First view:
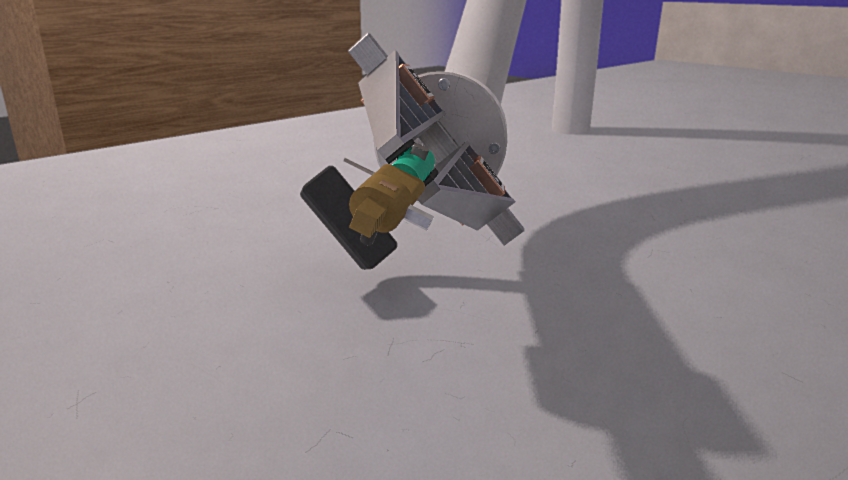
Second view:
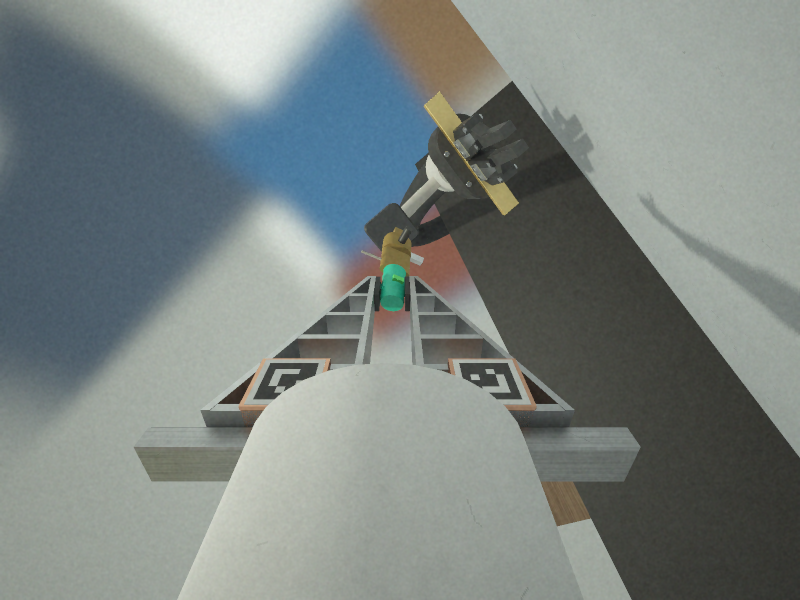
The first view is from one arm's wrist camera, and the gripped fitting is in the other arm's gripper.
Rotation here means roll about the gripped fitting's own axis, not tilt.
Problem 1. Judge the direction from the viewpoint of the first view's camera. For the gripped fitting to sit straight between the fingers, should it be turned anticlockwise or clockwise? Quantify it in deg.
clockwise, 26°
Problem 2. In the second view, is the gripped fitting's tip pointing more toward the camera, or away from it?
away
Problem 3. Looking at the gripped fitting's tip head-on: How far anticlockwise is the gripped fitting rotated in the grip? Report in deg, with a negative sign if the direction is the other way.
26
